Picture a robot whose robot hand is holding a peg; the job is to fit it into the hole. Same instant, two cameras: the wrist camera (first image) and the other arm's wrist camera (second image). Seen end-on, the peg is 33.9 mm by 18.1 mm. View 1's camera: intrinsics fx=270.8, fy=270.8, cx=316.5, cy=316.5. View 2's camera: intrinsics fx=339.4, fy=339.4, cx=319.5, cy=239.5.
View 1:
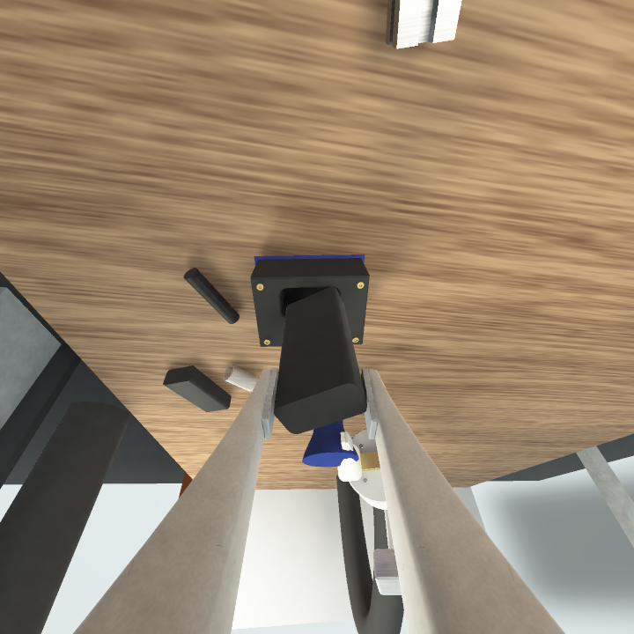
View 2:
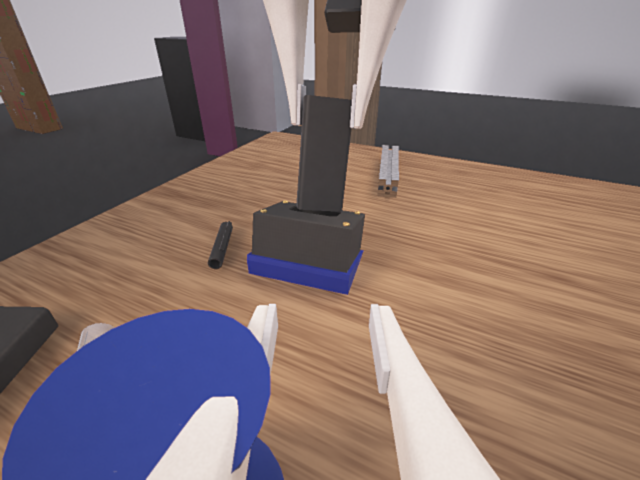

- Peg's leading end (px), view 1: (315, 307)
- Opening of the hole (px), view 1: (310, 303)
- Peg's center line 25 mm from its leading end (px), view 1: (316, 330)
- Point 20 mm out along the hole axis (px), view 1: (310, 320)
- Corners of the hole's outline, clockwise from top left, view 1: (279, 288), (339, 287), (338, 316), (282, 318)
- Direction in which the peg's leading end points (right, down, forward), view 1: [-0.03, -0.54, 0.84]
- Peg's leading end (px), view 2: (319, 207)
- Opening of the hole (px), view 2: (315, 210)
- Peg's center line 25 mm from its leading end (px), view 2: (322, 174)
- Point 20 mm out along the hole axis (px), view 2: (317, 184)
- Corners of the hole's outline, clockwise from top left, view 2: (288, 209), (297, 204), (341, 211), (335, 216)
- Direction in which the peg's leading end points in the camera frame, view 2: [-0.09, 0.95, 0.31]
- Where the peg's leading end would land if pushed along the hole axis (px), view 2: (318, 211)
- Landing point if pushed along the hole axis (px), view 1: (315, 305)
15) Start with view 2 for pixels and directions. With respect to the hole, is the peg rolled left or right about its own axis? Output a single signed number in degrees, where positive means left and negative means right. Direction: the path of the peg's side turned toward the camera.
-25
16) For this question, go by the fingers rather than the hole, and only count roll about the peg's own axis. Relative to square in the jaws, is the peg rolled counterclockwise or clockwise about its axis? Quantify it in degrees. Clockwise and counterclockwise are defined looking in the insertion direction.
25 degrees counterclockwise
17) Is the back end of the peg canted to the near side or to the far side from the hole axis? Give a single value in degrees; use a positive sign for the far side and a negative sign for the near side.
-1
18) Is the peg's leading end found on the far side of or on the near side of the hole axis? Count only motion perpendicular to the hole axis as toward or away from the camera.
Near side
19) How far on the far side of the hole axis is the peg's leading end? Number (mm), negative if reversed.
-2.4
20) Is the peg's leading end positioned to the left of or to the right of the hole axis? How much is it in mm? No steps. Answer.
2.6 mm right
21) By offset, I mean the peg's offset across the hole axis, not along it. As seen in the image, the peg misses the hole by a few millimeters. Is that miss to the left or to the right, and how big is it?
To the right, 2.6 mm
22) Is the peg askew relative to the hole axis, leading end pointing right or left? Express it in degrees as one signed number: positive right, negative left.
0
